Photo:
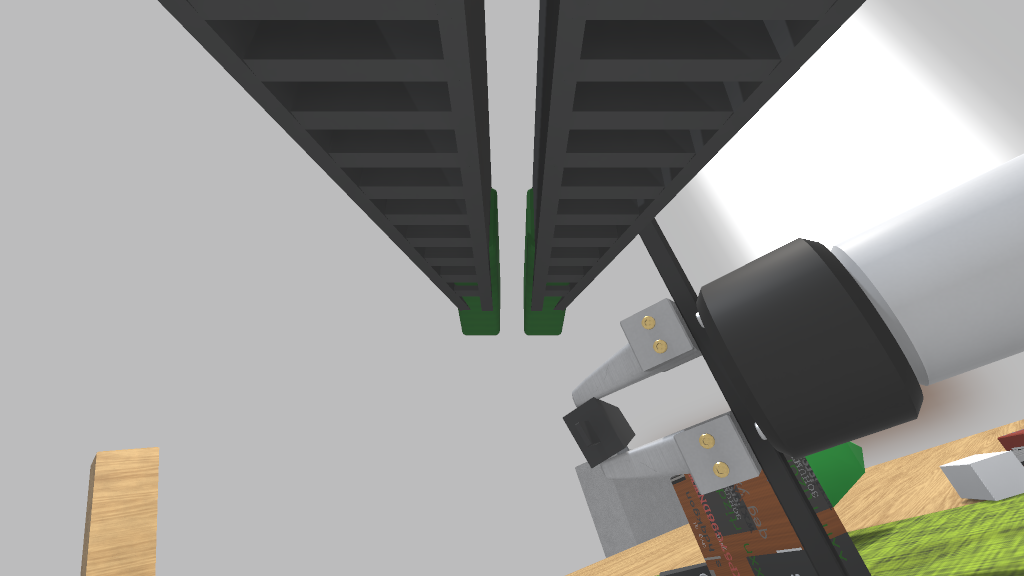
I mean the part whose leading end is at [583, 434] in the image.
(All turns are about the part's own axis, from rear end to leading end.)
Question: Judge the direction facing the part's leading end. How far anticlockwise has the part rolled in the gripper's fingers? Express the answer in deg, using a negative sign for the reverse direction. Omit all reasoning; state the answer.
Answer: +9

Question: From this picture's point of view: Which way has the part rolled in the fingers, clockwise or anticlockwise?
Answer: anticlockwise

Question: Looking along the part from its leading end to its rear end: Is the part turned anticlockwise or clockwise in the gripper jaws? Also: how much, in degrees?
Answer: 9° anticlockwise

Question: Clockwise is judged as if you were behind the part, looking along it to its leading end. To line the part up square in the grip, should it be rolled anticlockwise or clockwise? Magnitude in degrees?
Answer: 9° anticlockwise
